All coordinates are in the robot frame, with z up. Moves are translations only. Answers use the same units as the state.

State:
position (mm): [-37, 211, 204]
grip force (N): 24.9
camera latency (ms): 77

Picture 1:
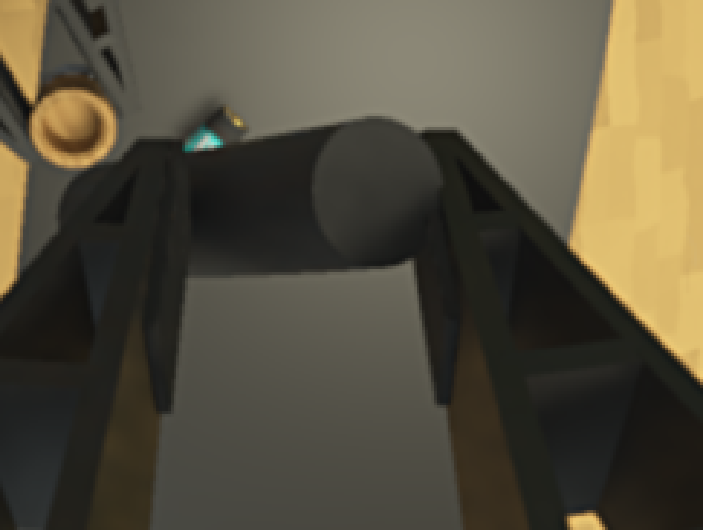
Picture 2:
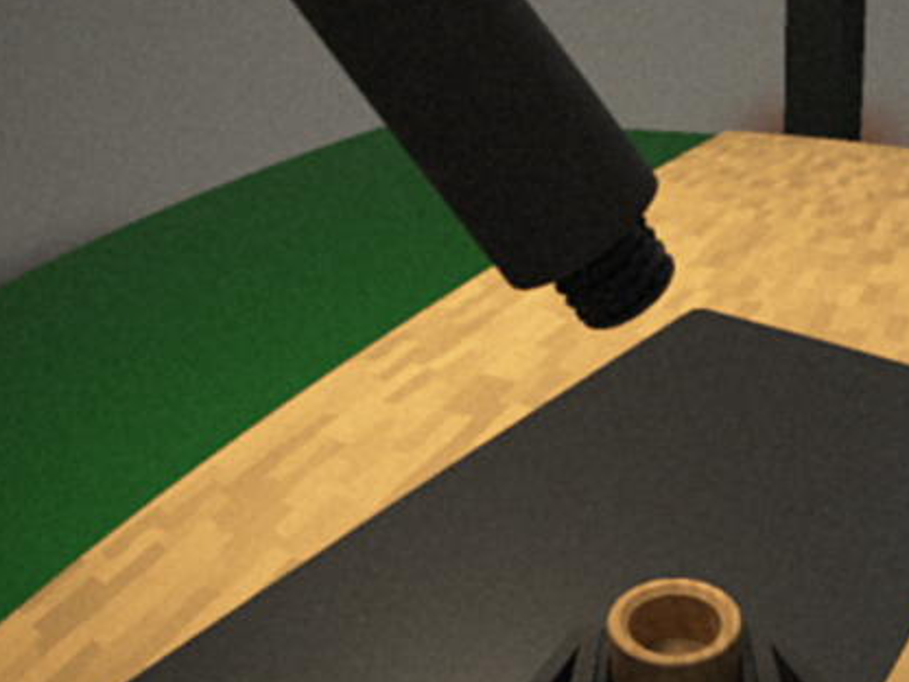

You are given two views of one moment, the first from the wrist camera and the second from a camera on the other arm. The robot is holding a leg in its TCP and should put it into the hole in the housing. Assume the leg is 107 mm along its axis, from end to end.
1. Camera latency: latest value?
77 ms

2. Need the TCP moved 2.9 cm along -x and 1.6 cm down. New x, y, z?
[-66, 211, 188]
